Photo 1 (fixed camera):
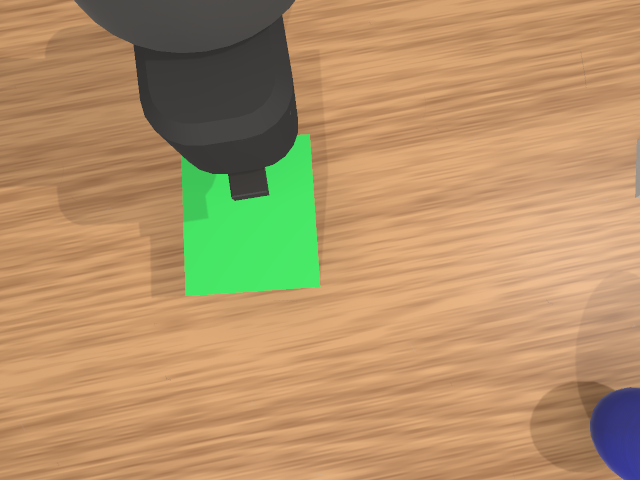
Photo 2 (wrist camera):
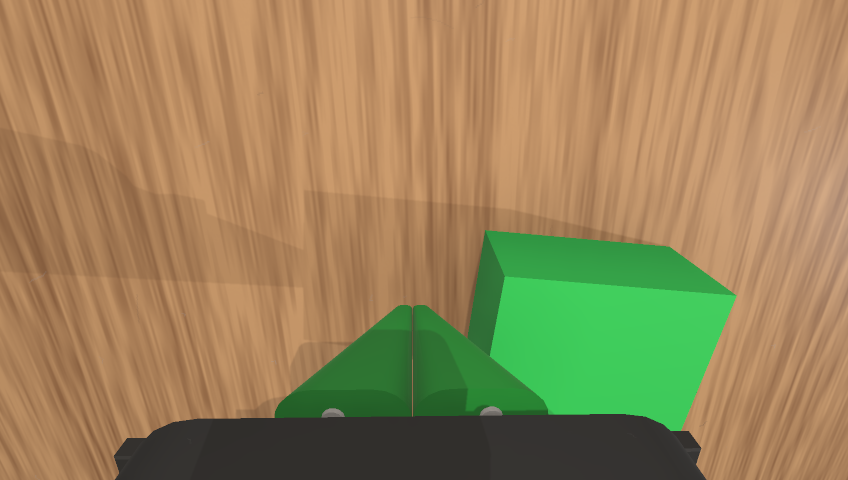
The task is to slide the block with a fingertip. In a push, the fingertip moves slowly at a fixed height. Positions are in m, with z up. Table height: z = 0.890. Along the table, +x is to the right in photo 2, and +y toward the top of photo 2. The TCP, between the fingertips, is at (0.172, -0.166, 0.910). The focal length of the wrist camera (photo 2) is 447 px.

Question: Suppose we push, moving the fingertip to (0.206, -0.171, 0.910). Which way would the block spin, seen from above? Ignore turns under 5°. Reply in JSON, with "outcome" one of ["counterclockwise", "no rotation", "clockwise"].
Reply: {"outcome": "no rotation"}

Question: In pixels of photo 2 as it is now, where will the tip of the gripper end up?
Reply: (504, 327)

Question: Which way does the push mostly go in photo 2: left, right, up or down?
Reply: right
